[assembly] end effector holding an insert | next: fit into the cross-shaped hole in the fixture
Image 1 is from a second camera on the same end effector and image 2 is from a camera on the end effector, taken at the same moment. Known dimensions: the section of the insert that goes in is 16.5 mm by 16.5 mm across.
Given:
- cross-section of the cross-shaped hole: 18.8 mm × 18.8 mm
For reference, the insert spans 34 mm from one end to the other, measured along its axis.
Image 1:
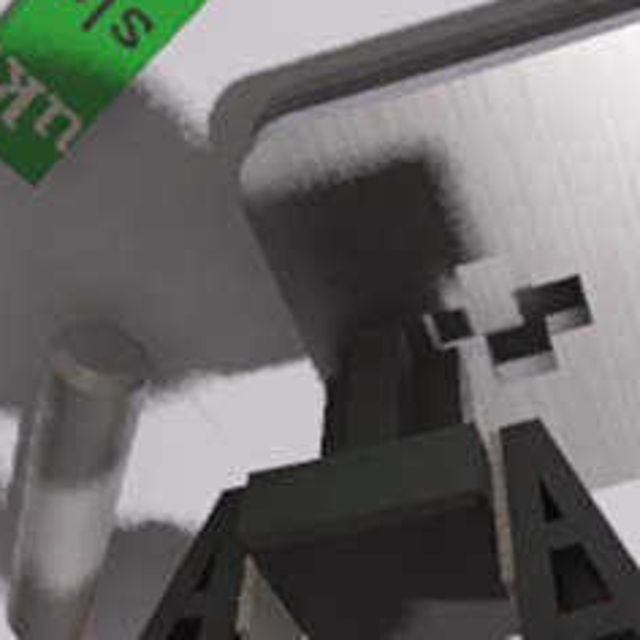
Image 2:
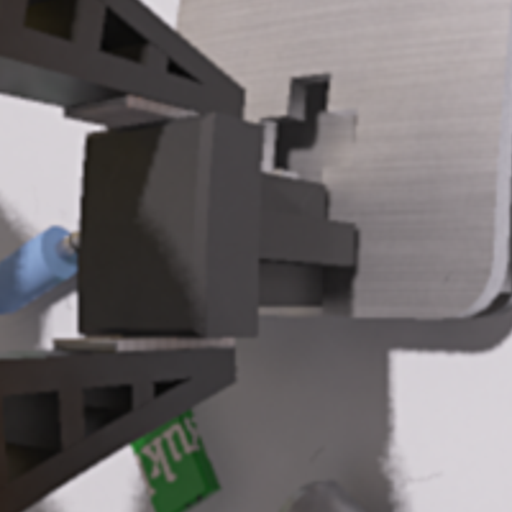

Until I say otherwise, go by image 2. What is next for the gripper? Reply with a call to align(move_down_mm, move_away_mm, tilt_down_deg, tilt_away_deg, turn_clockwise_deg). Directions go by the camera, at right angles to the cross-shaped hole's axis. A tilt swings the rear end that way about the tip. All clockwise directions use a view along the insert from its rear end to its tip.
align(-14.0, 5.6, 0, 0, 1)
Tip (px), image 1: (398, 378)
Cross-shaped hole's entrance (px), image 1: (509, 321)
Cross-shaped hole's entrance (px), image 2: (304, 140)
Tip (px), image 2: (308, 246)
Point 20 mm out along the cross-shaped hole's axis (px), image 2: (211, 116)
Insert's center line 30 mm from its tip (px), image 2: (155, 230)
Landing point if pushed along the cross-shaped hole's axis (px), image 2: (314, 246)
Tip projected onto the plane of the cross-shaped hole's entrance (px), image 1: (398, 371)
